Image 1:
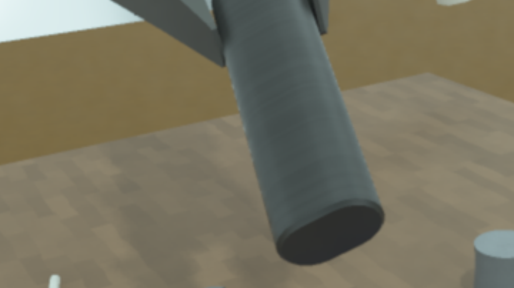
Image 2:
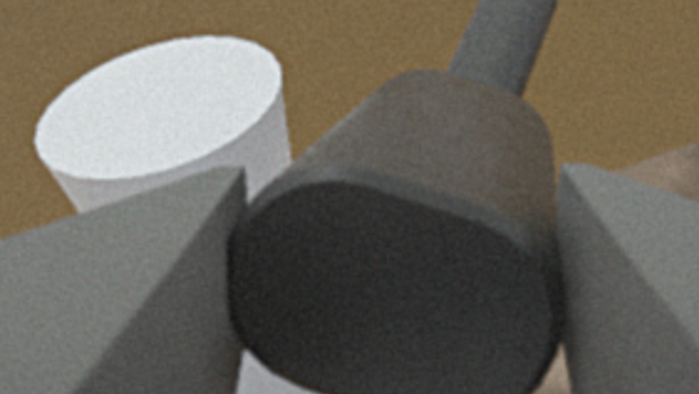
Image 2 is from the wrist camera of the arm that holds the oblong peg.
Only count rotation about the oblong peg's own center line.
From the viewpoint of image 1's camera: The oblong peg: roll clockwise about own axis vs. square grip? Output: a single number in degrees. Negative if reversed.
-18
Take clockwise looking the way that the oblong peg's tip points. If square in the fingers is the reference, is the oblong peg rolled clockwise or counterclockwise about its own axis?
Clockwise
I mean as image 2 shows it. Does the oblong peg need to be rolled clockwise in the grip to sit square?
No
